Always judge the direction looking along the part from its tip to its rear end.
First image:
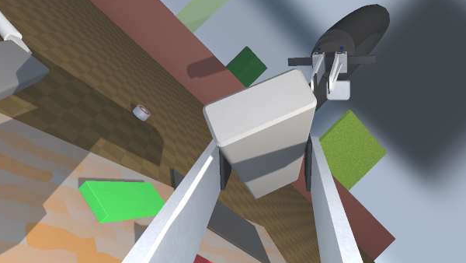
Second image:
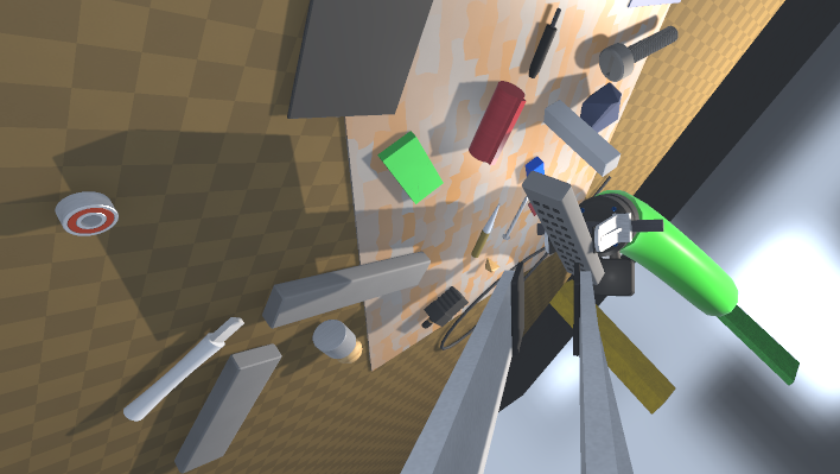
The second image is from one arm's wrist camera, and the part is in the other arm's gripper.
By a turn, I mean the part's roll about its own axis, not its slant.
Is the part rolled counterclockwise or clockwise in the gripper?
clockwise
